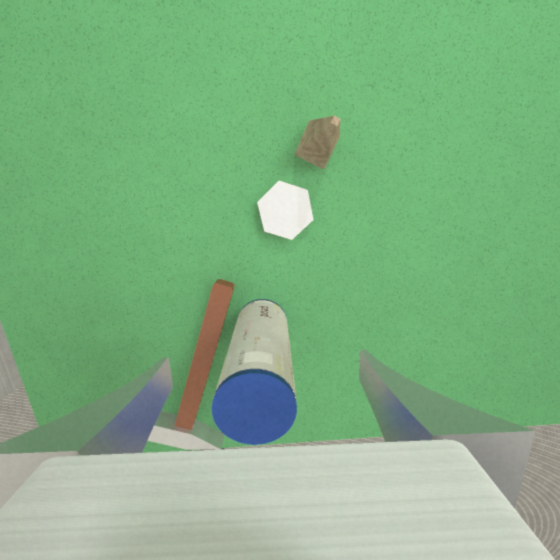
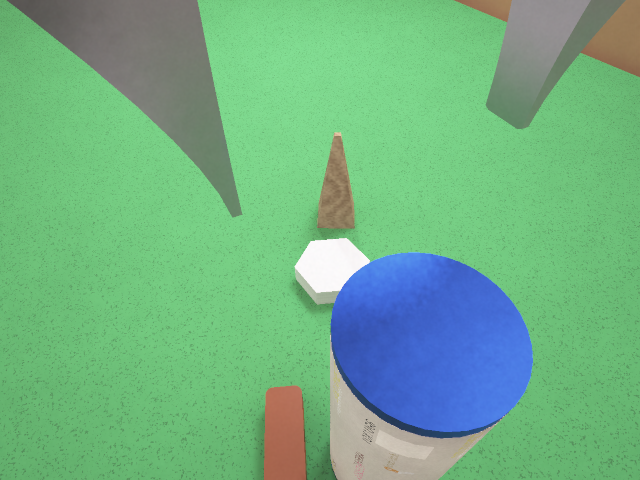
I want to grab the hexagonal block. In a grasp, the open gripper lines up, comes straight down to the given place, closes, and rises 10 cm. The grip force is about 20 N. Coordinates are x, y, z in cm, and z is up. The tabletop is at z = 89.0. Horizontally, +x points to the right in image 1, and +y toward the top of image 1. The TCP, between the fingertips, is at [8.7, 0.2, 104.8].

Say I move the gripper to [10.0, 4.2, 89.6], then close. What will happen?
A finger catches its edge, and pushes it aside.
